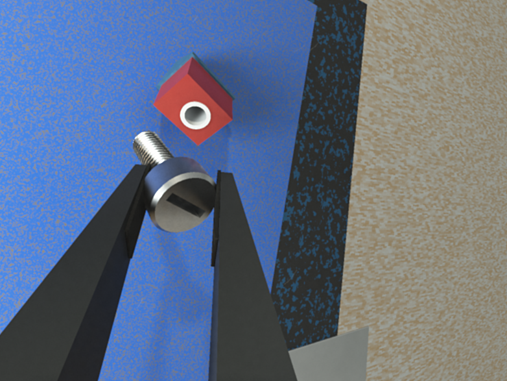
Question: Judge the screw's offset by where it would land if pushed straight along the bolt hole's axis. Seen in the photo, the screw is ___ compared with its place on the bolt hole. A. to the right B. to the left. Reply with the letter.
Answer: B

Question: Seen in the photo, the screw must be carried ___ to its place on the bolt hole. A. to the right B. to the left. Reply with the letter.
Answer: A

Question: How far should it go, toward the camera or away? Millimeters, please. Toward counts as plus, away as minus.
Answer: -6.9 mm

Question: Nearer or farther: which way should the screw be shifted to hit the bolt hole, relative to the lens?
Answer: Farther

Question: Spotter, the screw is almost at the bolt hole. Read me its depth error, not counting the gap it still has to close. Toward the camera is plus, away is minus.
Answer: +6.9 mm

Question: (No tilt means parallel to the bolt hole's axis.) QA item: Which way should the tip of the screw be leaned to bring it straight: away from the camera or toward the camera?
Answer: The tip should be leaned 14° toward the camera.

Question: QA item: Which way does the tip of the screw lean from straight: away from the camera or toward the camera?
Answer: The tip leans 14° away from the camera.

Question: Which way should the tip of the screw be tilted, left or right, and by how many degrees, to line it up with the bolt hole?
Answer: Right, 27 degrees

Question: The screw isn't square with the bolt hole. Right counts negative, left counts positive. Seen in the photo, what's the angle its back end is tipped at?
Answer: -27°
